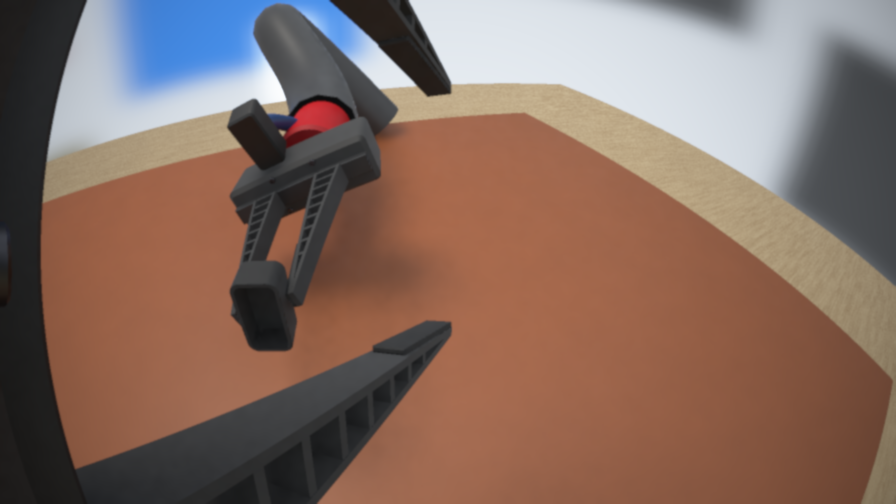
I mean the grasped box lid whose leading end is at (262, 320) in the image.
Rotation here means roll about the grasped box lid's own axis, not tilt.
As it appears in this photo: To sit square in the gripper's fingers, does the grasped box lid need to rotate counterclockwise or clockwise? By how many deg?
21° counterclockwise

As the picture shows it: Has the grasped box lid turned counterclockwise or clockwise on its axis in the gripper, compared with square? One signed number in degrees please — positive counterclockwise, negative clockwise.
-21
